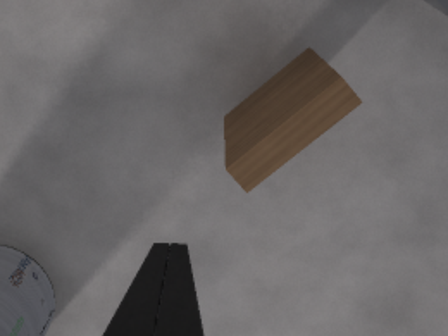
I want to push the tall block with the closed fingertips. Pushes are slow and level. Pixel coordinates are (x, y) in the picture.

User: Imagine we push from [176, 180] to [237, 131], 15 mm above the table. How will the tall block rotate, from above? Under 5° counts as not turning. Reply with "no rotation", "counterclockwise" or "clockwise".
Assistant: no rotation

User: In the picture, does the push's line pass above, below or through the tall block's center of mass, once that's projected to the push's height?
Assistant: Through it
